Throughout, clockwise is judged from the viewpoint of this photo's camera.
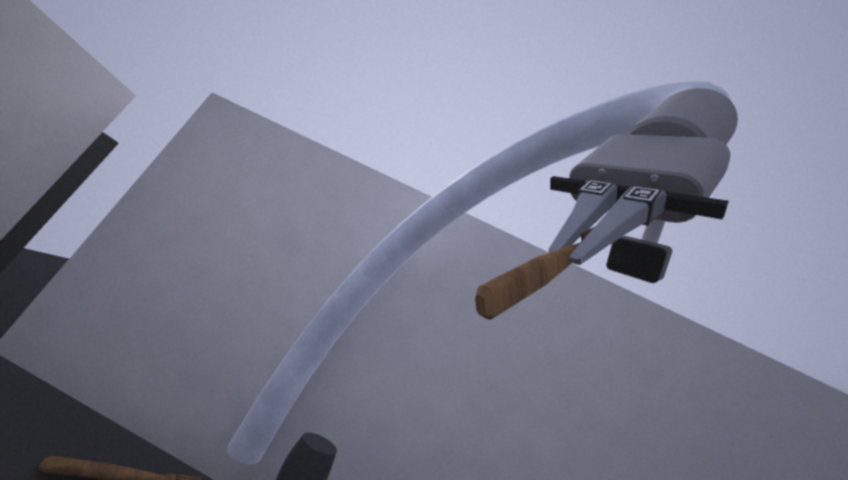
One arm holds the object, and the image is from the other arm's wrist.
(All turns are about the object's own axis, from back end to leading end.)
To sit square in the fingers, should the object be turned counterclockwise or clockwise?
clockwise
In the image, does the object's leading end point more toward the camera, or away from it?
toward
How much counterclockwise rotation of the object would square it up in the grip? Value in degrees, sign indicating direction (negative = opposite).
-13
